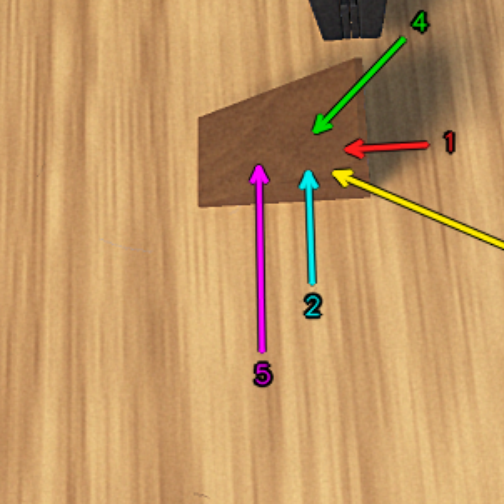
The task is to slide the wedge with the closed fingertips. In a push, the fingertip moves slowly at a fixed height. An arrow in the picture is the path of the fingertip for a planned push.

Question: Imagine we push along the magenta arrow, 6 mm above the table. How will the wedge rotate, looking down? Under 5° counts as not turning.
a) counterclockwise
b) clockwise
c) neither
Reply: b
